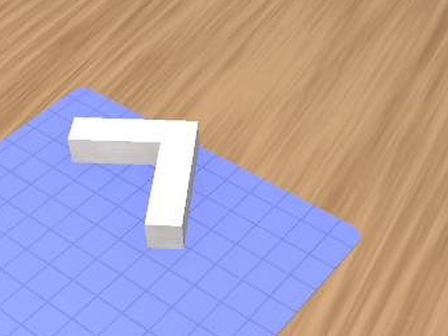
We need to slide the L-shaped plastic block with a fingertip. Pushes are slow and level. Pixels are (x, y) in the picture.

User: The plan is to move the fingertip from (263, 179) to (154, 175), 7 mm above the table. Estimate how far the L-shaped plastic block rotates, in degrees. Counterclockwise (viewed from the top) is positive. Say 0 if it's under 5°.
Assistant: -16
